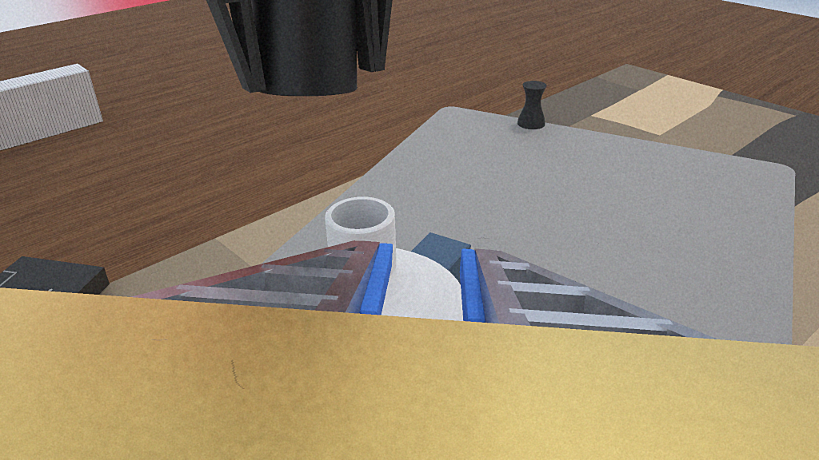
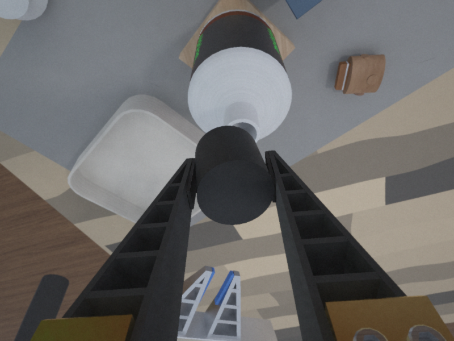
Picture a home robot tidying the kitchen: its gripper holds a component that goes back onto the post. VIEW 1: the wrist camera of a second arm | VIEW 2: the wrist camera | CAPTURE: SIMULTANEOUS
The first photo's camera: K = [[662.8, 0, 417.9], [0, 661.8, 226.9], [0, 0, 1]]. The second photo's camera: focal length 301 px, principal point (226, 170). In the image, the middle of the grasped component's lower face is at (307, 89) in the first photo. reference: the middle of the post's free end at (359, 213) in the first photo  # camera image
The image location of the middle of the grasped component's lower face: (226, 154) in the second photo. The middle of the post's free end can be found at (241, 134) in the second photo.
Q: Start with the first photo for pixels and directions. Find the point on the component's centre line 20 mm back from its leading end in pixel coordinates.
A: (303, 9)
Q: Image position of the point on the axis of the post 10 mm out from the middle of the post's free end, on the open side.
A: (357, 182)
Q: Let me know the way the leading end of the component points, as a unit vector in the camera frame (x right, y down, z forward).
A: [-0.01, 0.94, 0.33]
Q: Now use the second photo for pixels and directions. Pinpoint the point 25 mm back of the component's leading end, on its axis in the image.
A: (234, 187)
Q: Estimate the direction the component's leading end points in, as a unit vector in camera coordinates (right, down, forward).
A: [-0.11, -0.50, 0.86]
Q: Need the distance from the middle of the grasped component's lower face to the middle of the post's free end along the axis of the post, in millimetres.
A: 32.6 mm
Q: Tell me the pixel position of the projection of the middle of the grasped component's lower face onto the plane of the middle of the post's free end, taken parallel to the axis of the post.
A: (226, 112)
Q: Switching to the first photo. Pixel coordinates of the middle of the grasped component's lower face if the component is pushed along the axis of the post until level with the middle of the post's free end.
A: (318, 196)
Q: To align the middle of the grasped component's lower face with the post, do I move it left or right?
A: right
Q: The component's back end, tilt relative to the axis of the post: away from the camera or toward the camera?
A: away
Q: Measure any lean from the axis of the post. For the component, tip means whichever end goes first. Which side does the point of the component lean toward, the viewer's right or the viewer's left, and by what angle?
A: The viewer's left, 3°
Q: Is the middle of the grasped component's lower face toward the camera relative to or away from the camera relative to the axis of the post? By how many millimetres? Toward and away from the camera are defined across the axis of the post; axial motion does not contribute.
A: away, 11.3 mm
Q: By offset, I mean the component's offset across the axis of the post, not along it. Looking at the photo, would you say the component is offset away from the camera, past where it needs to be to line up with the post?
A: Yes
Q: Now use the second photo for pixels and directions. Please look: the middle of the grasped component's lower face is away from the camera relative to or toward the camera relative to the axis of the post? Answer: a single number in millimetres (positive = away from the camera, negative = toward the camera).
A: -14.0
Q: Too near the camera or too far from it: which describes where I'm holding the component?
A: Too near the camera.
